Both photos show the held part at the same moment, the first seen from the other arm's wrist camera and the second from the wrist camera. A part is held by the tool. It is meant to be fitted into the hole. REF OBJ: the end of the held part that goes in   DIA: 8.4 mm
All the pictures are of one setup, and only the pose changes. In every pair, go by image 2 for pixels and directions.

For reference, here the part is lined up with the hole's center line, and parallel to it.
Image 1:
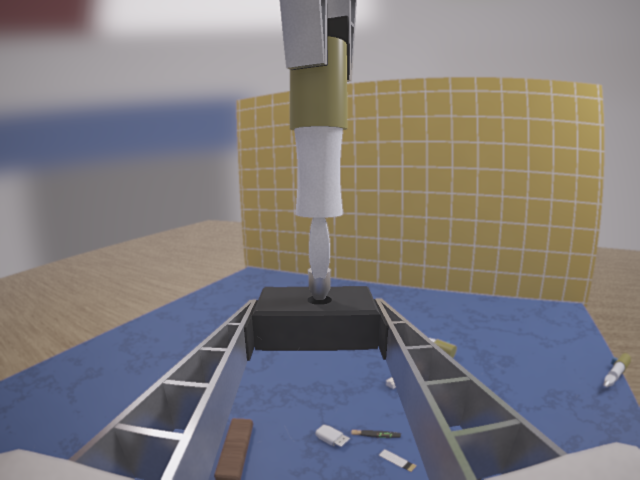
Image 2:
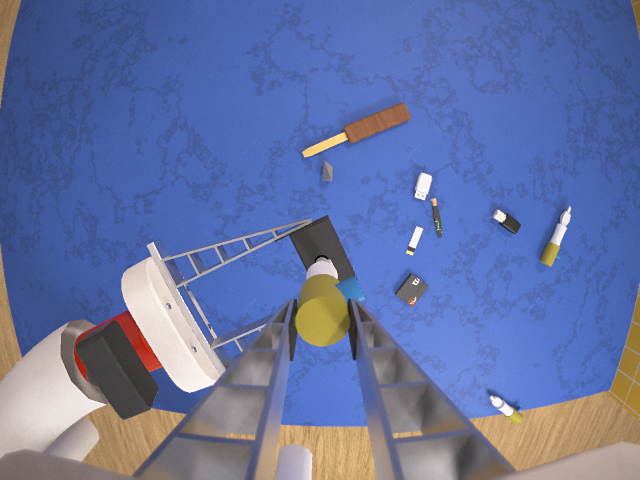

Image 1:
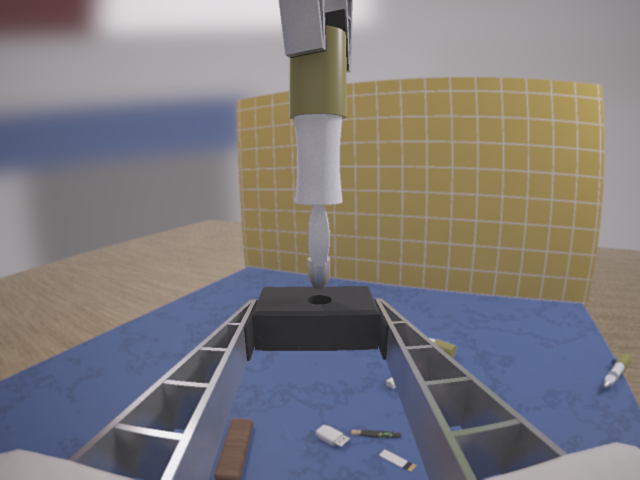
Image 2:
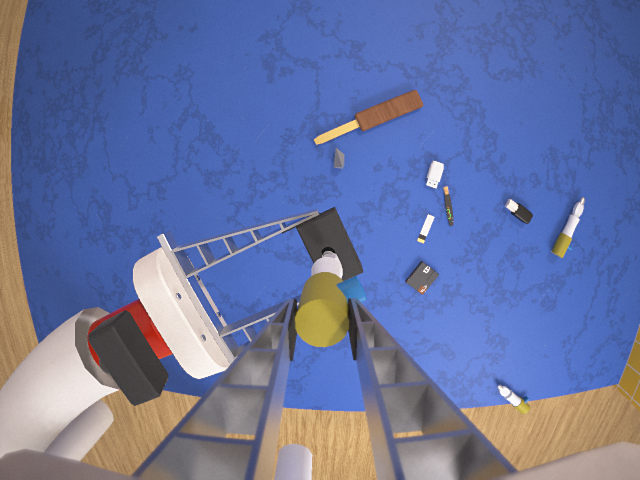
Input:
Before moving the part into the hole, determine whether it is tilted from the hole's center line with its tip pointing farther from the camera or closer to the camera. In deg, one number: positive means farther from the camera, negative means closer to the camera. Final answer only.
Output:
0

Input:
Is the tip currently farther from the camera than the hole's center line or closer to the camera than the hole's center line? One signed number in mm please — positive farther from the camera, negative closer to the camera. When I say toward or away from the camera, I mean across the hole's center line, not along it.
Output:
-0.4

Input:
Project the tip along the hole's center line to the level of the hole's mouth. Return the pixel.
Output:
(328, 253)

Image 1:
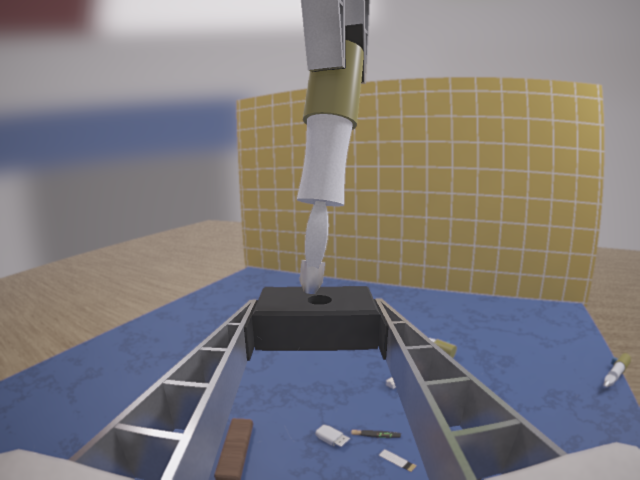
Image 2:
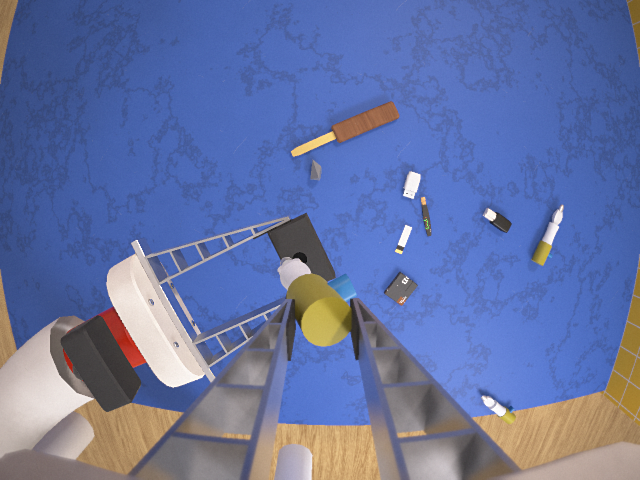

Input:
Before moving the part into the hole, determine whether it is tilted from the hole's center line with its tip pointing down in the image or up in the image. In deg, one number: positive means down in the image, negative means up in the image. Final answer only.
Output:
-1

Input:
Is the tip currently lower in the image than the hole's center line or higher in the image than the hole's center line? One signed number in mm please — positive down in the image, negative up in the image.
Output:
0.1

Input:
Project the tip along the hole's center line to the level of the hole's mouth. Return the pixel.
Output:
(286, 259)

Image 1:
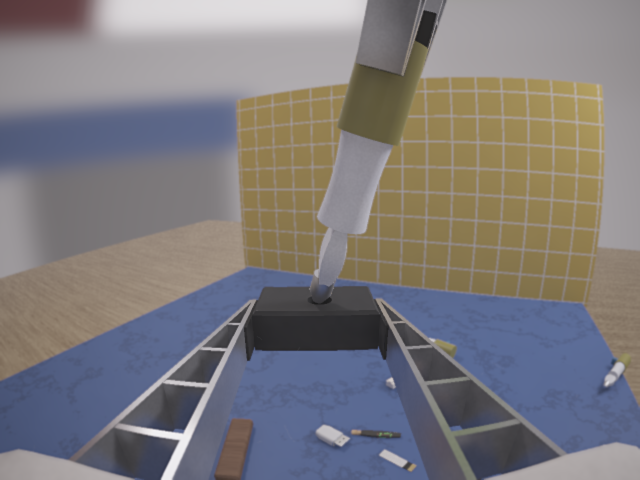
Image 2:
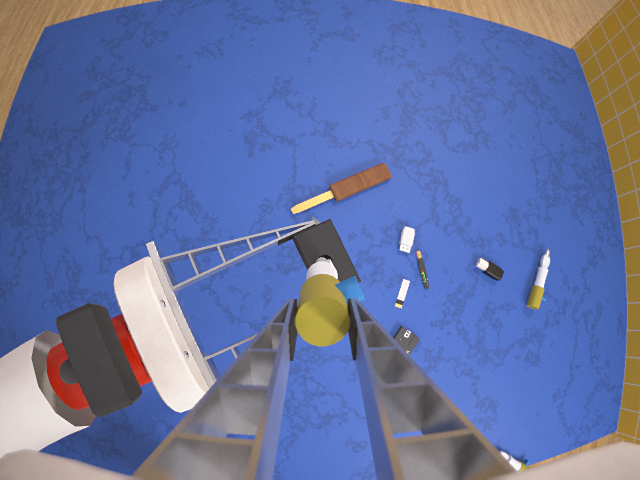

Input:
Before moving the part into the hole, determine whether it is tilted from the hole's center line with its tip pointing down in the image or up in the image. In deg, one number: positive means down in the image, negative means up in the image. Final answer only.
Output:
-19

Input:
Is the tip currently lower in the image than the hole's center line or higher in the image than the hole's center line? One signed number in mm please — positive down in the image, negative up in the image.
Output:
0.3

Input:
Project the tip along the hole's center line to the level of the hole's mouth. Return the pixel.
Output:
(321, 262)

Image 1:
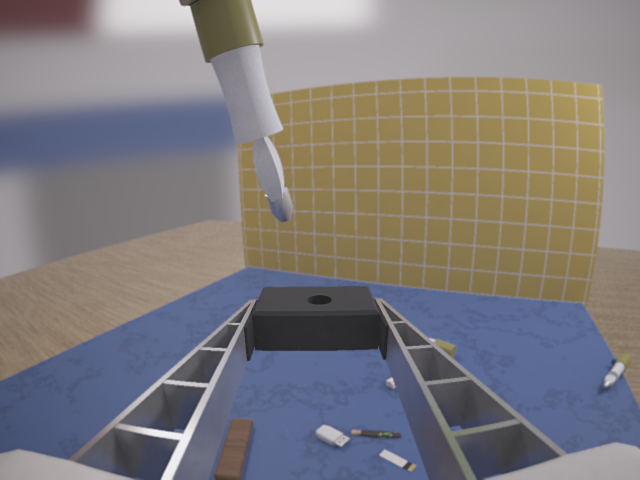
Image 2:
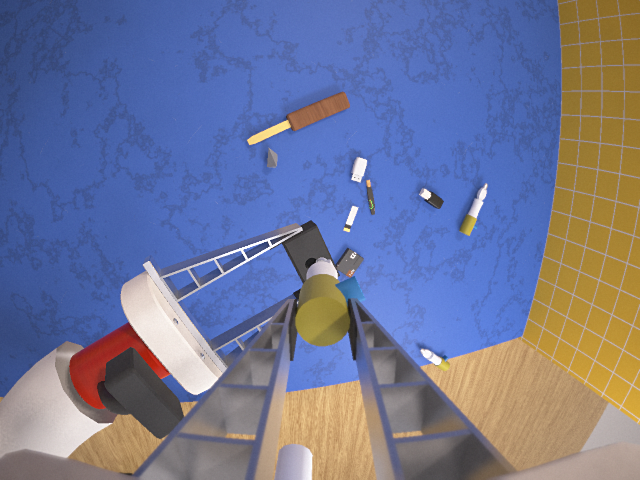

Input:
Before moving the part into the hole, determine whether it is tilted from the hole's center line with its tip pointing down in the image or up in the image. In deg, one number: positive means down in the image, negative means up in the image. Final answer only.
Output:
8

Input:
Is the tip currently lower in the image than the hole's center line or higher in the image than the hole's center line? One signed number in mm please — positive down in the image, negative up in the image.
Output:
-12.9

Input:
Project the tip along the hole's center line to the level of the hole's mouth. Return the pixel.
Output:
(308, 247)
